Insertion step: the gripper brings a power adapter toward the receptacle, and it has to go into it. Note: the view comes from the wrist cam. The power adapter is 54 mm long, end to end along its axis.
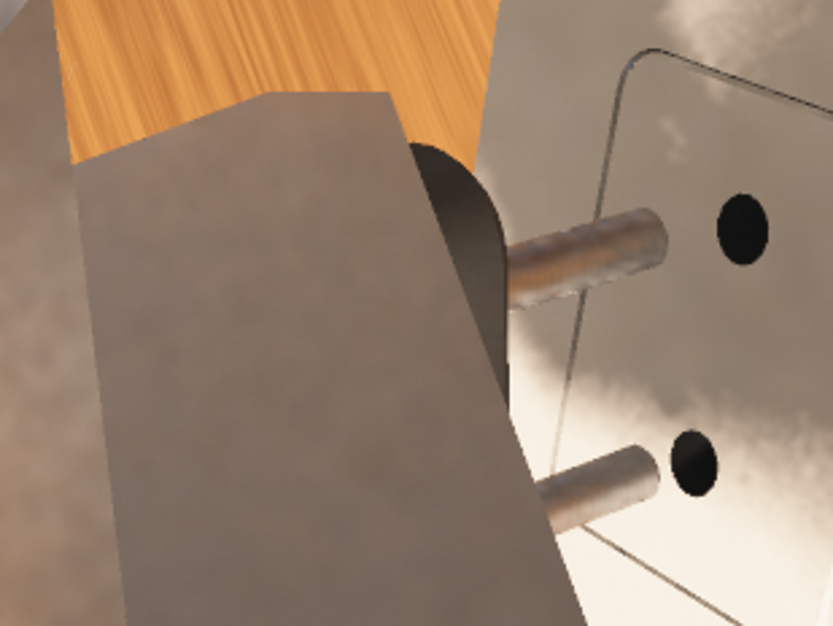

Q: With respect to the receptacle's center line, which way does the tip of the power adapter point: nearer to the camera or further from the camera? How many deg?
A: 5° nearer

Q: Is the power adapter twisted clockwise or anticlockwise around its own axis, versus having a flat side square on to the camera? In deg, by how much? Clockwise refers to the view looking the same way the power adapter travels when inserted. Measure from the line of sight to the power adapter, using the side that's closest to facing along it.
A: 32° clockwise

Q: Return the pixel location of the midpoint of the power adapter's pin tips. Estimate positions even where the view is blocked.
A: [649, 356]

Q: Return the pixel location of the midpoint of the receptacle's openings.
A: [717, 349]

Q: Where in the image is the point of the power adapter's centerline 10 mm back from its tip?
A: [543, 392]

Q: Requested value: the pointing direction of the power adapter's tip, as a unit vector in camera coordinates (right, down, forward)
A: [0.79, -0.30, 0.53]

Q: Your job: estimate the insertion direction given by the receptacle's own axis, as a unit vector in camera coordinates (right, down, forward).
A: [0.77, -0.14, 0.62]

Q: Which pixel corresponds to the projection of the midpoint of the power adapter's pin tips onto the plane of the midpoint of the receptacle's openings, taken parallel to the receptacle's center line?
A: [717, 348]

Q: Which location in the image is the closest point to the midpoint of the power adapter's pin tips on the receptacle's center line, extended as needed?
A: [649, 358]

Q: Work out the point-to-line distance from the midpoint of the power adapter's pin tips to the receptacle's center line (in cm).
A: 0.0
